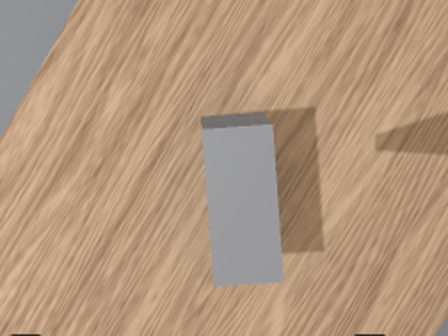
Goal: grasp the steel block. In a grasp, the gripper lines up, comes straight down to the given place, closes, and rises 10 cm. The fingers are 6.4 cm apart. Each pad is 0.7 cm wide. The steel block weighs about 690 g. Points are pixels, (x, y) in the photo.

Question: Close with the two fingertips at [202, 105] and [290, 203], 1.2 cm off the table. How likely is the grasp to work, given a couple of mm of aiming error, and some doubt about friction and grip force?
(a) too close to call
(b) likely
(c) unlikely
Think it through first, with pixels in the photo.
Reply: Way in: clear.
The fingers overlap it by 2.8 cm from their tips.
They meet a corner or a slope.
That's too steep for friction to hold.
Answer: c
